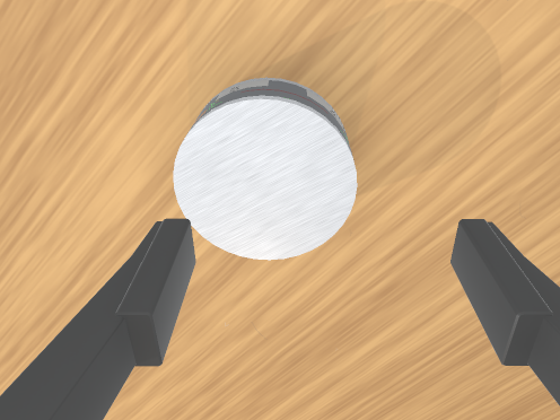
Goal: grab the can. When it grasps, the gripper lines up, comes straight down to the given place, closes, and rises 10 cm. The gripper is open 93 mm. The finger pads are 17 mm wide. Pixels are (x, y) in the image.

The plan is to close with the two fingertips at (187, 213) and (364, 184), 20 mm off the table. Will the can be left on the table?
No
